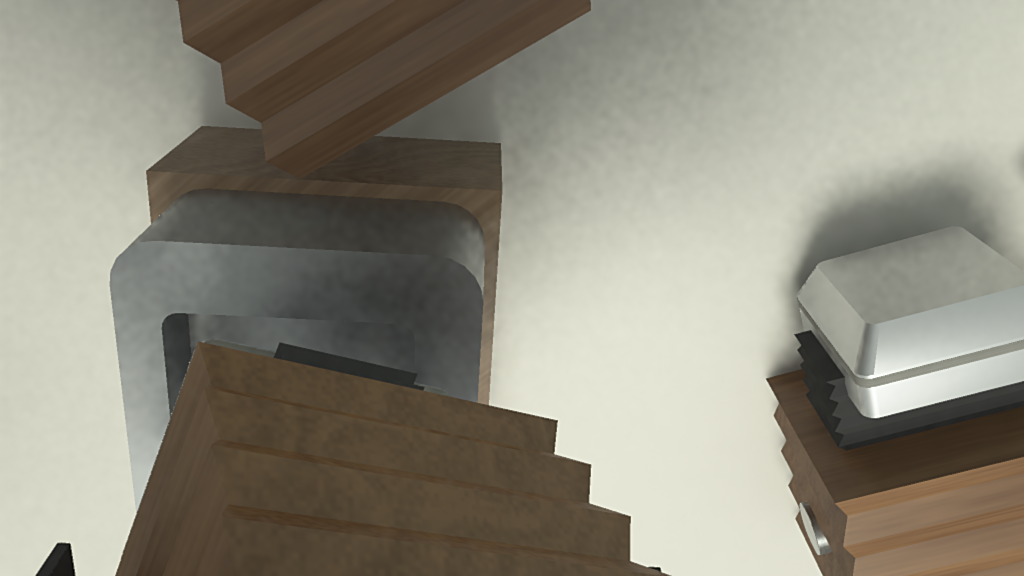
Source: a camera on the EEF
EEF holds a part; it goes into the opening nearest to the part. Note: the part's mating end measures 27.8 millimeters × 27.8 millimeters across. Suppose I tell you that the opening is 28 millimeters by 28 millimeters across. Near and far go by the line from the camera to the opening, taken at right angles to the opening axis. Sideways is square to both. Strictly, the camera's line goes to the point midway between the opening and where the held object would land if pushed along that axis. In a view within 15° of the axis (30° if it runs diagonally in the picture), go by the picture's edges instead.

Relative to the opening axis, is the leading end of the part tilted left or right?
left
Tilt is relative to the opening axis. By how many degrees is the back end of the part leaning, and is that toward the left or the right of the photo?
18.2°, toward the right.
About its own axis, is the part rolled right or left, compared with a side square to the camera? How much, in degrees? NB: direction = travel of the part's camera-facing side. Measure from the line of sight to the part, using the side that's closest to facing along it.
30.3° right
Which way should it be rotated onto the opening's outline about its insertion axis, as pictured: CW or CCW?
CCW
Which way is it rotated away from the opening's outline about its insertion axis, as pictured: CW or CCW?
CW
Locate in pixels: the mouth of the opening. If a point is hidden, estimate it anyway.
[292, 426]
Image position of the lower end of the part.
[283, 450]
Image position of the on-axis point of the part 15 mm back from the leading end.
[304, 533]
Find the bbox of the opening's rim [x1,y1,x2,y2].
[160, 311, 415, 529]
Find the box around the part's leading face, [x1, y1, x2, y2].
[155, 344, 406, 540]
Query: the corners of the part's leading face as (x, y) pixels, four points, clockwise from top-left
[217, 344], [406, 386], [340, 540], [155, 516]
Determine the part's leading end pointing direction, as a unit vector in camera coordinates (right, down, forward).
[-0.34, -0.38, 0.86]
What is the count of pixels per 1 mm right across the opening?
8.7
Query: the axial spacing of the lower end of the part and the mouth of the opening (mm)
4.6
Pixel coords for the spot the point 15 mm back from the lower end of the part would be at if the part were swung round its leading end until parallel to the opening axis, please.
[250, 537]
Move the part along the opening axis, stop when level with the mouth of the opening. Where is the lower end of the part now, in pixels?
[292, 427]
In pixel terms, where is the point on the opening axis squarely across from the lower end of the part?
[283, 449]
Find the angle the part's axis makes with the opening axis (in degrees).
19.4
